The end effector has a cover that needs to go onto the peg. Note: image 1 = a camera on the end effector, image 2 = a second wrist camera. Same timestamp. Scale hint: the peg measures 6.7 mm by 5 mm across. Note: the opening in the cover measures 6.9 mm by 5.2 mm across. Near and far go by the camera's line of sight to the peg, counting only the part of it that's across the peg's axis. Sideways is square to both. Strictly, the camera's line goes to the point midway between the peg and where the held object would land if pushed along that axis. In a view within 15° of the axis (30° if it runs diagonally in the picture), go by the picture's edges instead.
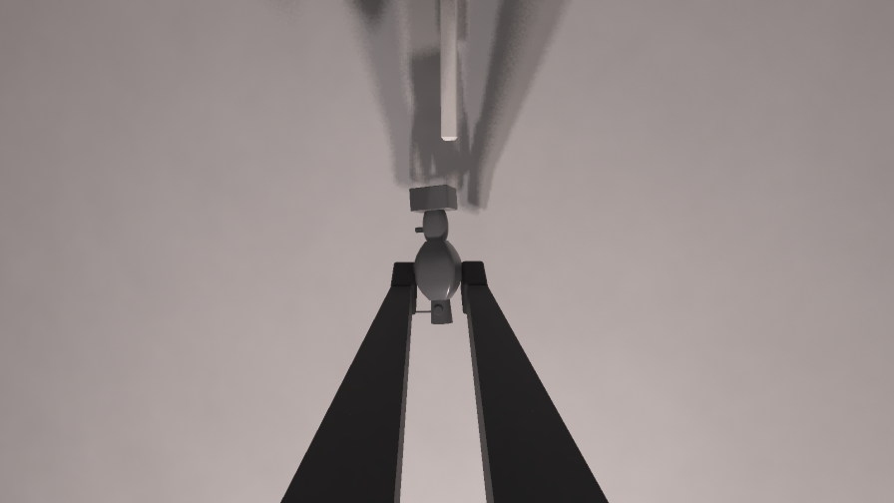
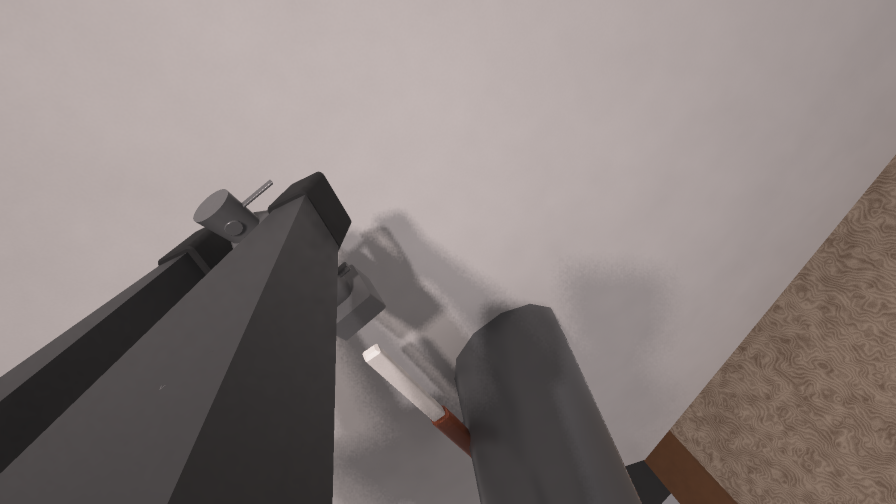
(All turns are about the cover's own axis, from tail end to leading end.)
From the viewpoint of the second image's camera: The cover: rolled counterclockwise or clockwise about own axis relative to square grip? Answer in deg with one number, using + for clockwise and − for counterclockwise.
-18
